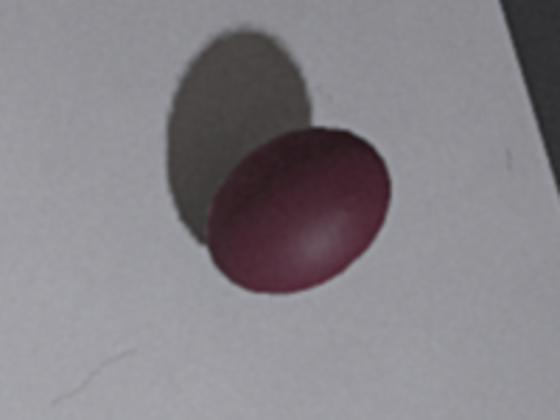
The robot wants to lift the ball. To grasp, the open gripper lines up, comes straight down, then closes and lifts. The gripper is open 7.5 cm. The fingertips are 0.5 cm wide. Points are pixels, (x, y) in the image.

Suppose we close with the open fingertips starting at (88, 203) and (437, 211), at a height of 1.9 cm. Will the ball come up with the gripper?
Yes.
